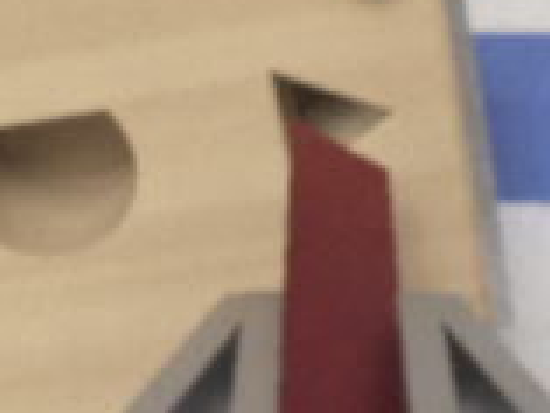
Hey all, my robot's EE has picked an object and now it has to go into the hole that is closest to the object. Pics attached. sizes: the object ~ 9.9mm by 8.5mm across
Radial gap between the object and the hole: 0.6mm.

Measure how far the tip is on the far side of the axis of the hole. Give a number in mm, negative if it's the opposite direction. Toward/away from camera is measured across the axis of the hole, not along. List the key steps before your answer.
Tip at (324, 165), hole at (320, 126)
Gap along the axis ≈ 6.8 mm
Pushed straight in, it lands at (324, 132)
Its miss has a component of 6.5 px farther from the camera
Scale that way ≈ 9.87 px/mm
Offset = 6.5 / 9.87 = 0.7 mm
=> 0.7
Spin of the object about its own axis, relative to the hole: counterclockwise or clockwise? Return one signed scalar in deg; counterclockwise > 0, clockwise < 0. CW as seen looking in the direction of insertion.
-10
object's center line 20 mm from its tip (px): (324, 284)
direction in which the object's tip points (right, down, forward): [0.00, -0.34, 0.94]
